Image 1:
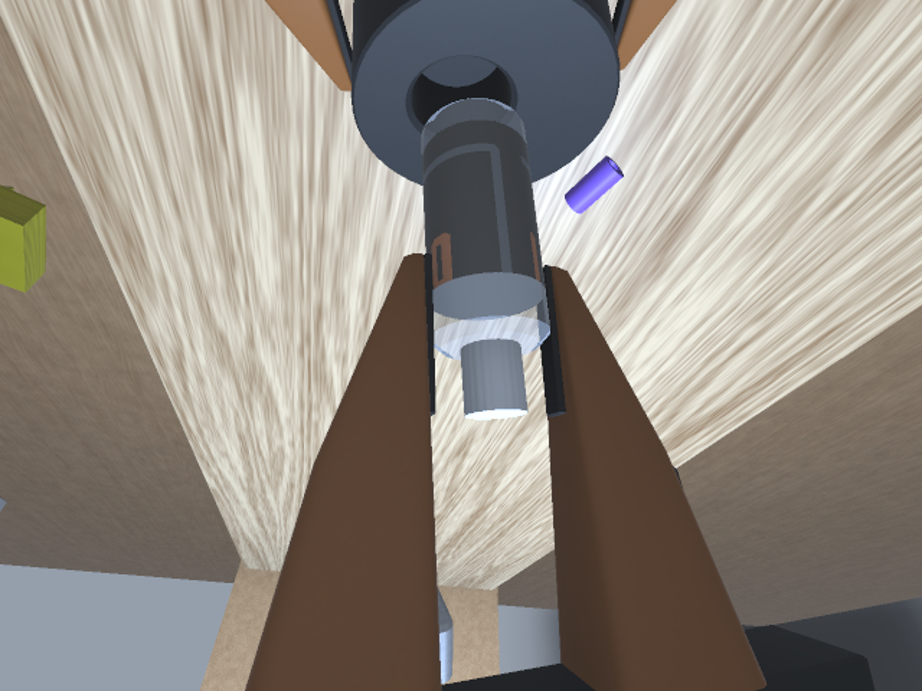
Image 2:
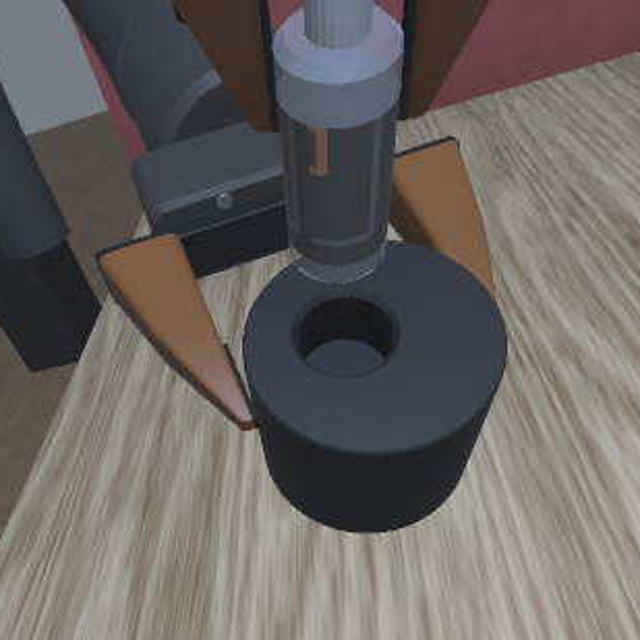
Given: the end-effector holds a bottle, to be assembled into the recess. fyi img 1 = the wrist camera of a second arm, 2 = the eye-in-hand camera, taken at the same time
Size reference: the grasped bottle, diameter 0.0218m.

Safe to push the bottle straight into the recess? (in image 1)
Not yet. Move the bottle 0.0020 m left and 0.0095 m away from the camera. Then guide it straight in.
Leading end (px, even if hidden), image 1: (472, 133)
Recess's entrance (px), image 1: (461, 105)
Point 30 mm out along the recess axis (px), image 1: (468, 213)
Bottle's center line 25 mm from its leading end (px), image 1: (481, 236)
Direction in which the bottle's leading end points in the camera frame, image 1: [-0.06, -0.95, 0.30]
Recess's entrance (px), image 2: (345, 332)
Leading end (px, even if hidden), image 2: (337, 253)
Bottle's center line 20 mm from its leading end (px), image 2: (337, 177)
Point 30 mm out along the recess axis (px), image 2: (346, 239)
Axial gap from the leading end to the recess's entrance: 0.0168 m
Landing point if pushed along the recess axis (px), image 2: (337, 302)
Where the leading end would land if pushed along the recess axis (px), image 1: (468, 71)

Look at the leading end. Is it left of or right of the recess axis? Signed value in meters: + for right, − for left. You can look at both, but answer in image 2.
-0.0020
